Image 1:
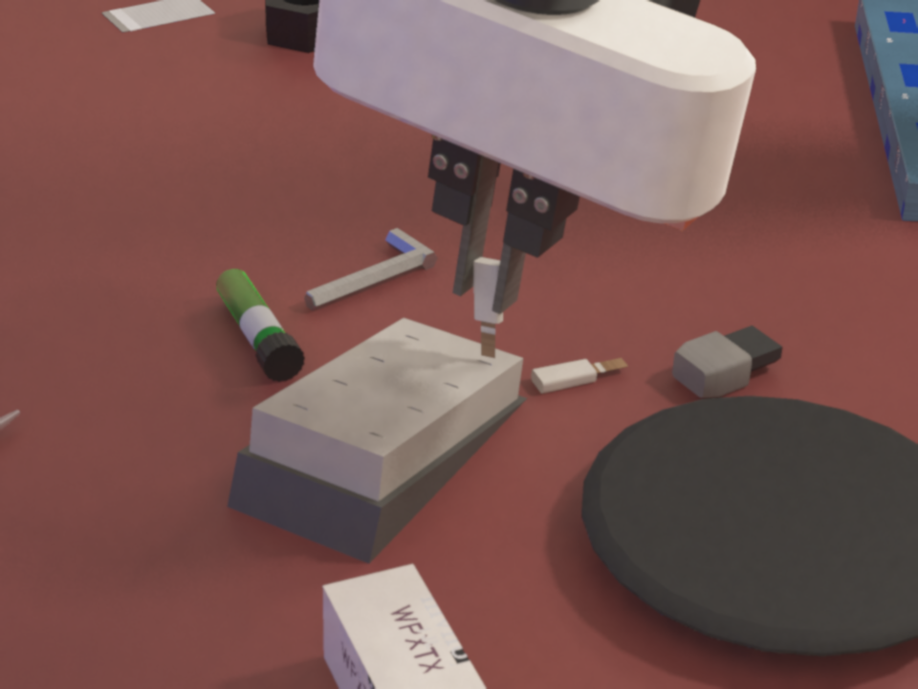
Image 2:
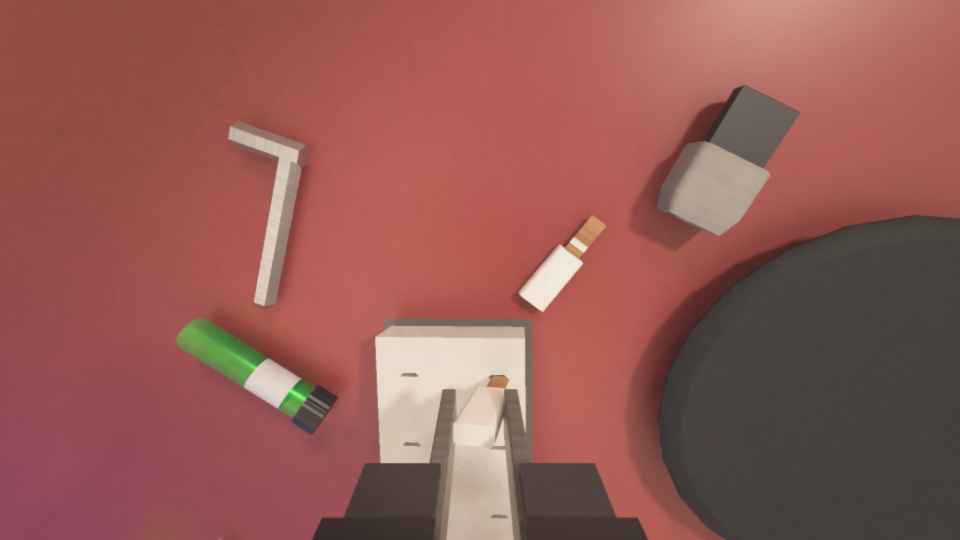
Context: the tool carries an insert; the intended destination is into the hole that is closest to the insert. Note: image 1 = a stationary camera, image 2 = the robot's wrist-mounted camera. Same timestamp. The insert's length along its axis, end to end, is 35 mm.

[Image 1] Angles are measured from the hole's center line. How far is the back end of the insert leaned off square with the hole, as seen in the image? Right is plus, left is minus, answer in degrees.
-7°

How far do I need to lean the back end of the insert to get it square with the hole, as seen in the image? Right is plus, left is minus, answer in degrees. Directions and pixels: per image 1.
7°

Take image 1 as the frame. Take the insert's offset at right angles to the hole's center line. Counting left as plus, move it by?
1.1 mm

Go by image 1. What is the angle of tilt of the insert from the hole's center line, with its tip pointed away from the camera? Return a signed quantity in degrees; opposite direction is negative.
-2

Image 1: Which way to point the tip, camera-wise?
Away from the camera.
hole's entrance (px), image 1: (484, 362)
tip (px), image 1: (488, 356)
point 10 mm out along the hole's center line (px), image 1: (488, 335)
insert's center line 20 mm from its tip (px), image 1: (488, 302)
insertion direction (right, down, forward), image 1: [-0.12, 0.90, 0.42]
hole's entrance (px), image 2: (497, 376)
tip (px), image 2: (500, 377)
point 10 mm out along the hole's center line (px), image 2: (495, 389)
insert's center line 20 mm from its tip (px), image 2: (486, 406)
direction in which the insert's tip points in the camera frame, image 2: [0.23, -0.11, 0.97]
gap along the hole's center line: 2.2 mm
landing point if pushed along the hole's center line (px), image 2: (500, 374)
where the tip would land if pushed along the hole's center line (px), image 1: (487, 362)
